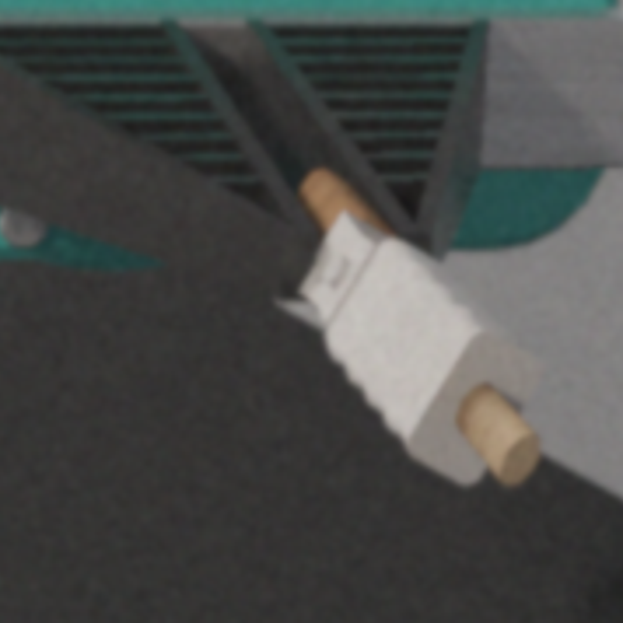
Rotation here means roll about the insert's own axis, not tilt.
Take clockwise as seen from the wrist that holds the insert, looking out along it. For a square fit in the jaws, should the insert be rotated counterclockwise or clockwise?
clockwise

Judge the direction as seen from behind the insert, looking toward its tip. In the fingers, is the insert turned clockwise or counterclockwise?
counterclockwise

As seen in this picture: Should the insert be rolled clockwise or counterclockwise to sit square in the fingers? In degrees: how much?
29.8° counterclockwise

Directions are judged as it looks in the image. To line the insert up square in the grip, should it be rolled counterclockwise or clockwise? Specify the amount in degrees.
29.8° counterclockwise
